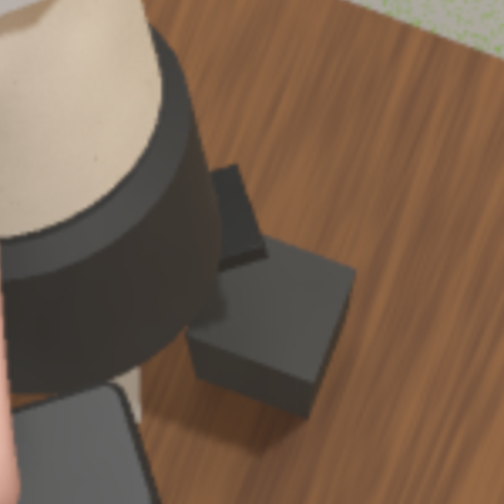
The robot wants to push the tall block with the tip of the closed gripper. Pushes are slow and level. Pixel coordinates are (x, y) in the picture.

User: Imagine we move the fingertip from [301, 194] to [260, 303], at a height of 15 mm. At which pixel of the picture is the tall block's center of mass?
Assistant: [270, 327]

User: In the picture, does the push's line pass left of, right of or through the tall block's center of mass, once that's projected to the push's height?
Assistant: Left of it

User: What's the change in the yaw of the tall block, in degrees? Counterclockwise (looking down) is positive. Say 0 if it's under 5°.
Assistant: 20
